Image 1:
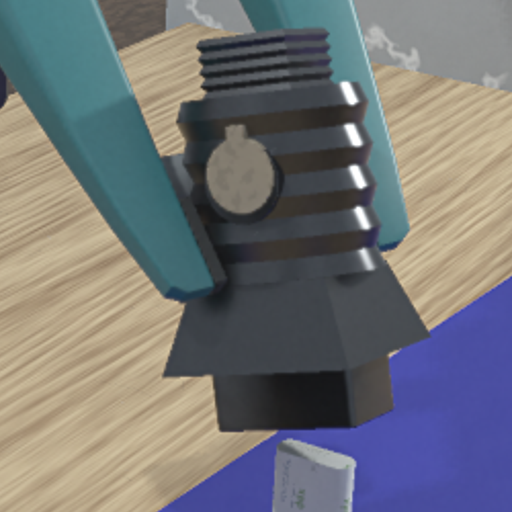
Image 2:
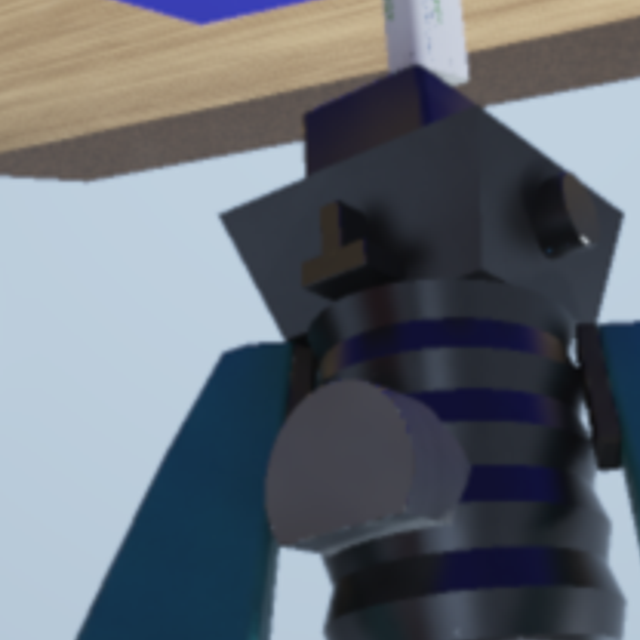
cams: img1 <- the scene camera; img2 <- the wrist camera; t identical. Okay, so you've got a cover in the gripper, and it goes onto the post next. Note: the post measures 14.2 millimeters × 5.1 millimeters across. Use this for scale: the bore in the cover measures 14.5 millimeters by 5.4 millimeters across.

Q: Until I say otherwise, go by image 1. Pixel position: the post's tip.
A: (315, 454)
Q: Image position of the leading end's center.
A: (306, 421)
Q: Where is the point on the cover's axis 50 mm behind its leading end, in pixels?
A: (272, 121)
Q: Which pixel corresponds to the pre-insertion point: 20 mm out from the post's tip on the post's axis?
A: (324, 347)
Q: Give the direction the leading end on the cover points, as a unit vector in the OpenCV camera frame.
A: [0.11, 0.98, 0.16]
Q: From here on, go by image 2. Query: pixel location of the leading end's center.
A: (419, 129)
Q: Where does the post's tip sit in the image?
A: (430, 76)
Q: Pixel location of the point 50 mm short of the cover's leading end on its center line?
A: (477, 601)
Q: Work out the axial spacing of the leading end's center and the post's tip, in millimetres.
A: 6.4 mm
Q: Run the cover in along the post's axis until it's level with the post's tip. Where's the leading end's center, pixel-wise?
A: (414, 77)
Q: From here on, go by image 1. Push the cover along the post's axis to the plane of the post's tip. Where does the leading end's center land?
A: (304, 454)
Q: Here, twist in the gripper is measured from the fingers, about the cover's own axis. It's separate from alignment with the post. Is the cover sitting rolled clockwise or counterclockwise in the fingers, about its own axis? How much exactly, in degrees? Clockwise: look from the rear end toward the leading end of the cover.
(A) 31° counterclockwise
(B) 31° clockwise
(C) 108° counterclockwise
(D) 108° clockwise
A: A
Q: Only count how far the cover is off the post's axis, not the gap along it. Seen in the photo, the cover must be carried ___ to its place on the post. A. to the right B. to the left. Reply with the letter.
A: A
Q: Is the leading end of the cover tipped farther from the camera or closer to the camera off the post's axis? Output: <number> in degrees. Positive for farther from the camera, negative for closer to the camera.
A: -18
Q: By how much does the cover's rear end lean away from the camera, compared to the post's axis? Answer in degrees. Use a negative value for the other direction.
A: 18
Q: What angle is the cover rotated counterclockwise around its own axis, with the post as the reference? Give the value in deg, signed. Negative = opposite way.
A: 2
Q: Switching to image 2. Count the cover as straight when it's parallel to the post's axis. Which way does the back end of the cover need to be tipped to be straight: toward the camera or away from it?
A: The back end needs to be tipped away from the camera.
